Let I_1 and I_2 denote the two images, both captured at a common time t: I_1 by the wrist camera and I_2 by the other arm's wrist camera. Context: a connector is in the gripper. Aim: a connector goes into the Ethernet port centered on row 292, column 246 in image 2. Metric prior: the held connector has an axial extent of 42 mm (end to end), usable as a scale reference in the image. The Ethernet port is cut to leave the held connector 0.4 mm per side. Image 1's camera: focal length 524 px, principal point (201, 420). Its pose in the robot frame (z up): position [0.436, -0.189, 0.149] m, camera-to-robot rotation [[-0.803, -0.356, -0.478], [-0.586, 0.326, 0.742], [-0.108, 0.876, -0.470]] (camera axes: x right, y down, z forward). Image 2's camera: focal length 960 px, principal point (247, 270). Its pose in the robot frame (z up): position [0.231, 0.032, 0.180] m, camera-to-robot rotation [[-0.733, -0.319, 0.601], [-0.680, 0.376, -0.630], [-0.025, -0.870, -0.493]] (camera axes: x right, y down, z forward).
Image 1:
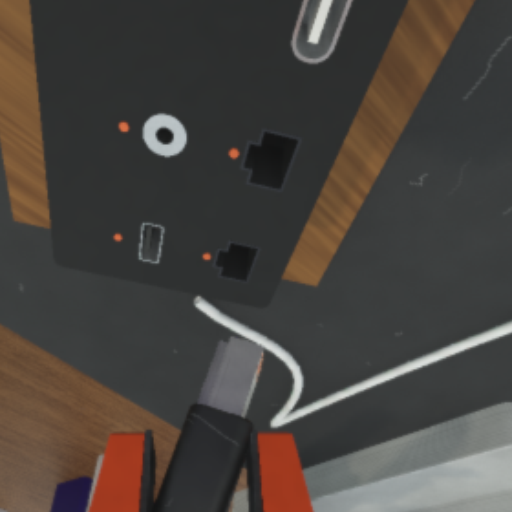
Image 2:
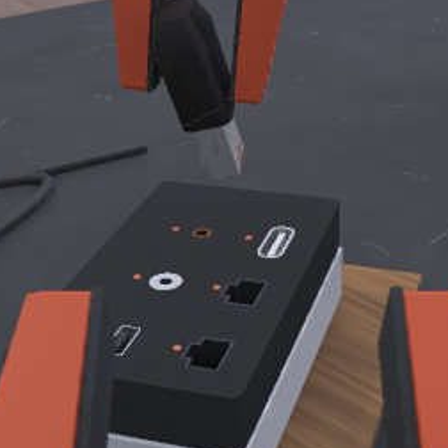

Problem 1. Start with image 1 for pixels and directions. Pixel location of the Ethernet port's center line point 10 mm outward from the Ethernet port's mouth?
(270, 192)
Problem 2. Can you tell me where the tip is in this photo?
(246, 352)
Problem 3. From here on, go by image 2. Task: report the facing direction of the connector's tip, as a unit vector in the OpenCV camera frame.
[0.27, 0.73, 0.63]
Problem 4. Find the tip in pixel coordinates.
(228, 163)
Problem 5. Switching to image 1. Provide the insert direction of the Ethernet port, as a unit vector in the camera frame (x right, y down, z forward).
[0.11, -0.88, 0.47]
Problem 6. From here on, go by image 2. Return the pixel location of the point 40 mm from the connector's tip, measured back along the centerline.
(176, 17)
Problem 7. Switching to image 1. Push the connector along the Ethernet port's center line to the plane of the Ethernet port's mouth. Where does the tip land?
(259, 203)
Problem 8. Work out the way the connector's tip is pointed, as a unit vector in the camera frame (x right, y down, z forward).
[0.33, -0.91, 0.25]
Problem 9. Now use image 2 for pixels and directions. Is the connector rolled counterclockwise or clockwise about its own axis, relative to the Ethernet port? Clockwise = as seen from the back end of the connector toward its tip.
Counterclockwise
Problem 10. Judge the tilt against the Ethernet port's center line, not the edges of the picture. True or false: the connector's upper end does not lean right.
true
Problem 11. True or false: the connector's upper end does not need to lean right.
false
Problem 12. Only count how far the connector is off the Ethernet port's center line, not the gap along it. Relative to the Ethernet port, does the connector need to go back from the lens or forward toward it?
Back from the lens, 11 mm.
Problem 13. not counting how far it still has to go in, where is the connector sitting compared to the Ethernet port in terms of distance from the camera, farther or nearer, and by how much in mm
nearer, 11 mm
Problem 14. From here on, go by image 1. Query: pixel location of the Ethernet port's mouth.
(272, 161)
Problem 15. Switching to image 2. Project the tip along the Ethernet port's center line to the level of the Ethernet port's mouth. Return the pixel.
(234, 313)
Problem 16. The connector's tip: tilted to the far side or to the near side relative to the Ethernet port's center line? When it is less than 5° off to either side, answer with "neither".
Far side
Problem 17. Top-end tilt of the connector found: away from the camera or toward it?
The top end is tilted 11° toward the camera.
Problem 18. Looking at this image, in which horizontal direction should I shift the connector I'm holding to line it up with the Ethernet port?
To the right.
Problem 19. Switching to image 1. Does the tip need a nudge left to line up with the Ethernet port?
No
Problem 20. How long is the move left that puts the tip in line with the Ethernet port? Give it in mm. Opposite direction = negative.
-2
